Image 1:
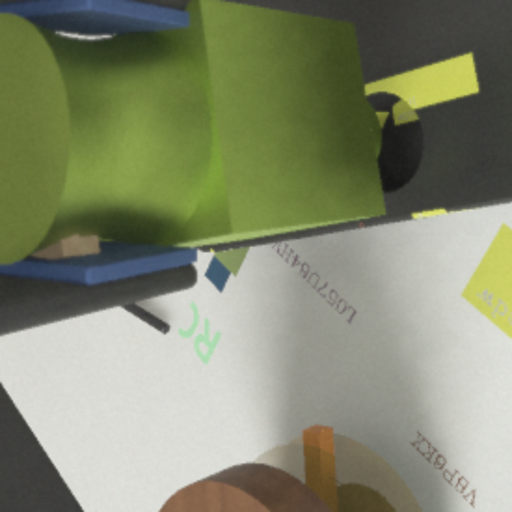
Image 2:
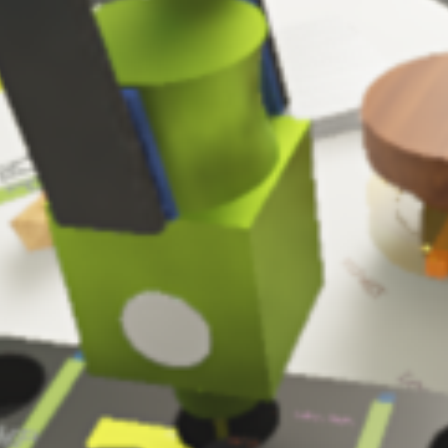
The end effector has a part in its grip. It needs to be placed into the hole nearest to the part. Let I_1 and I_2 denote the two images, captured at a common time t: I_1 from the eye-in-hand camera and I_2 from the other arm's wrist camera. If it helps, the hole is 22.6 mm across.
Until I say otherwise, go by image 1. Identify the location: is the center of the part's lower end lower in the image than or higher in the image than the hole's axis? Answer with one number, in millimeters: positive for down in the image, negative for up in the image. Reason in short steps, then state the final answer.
Tip at [346, 136], hole at [379, 141]
Gap along the axis ≈ 10.9 mm
Pushed straight in, it lands at [375, 136]
Its miss has a component of 5.3 px up in the image
Scale that way ≈ 4.46 px/mm
Offset = 5.3 / 4.46 = 1.2 mm
=> -1.2
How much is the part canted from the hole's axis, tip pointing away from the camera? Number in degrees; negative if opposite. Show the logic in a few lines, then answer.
If it were straight, the part would be seen about 38° from end-on
It's seen about 38° from end-on
Its rear end leans 38 - 38 = 0°
=> 0
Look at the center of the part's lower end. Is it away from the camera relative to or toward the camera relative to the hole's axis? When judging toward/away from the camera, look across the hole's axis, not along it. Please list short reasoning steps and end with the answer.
Image 1: tip at [346, 136], hole at [379, 141]
Image 2: tip at [221, 387], hole at [226, 419]
Let g be the gap along the axis, d the offset away from image 1's camera, and s the offset downward in image 1
s ≈ -1.2 mm
In image 1 it looks 7.2 mm out along the axis: 0.58 g + 0.81 d = 7.2
In image 2 it looks 6.8 mm out along the axis: 0.72 g - 0.42 d + 0.55 s = 6.8
Solving: g = 11.0 mm, d = 1.0 mm
=> away
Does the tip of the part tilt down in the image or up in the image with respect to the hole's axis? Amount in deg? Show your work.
Tip at [346, 136]
50 mm back along its center line: [165, 137]
If it were straight, that would be at [164, 137]
The difference has a component of 0.2 px up in the image
At about 5.94 px/mm, that's 0.2 / 5.94 = 0.0 mm
Its rear end leans asin(0.0 / 50) = 0° that way
=> 0 degrees
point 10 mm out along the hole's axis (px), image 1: [352, 142]
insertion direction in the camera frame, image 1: [0.62, 0.02, 0.78]
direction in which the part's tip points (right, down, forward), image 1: [0.62, 0.02, 0.78]
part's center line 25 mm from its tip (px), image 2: [205, 293]
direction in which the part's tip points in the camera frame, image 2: [0.04, 0.80, 0.60]
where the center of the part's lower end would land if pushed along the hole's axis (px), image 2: [228, 424]
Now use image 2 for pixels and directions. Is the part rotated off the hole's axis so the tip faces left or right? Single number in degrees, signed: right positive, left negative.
0
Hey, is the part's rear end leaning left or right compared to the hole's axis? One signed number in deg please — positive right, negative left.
0
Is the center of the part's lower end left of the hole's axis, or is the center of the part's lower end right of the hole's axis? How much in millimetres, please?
0.2 mm right
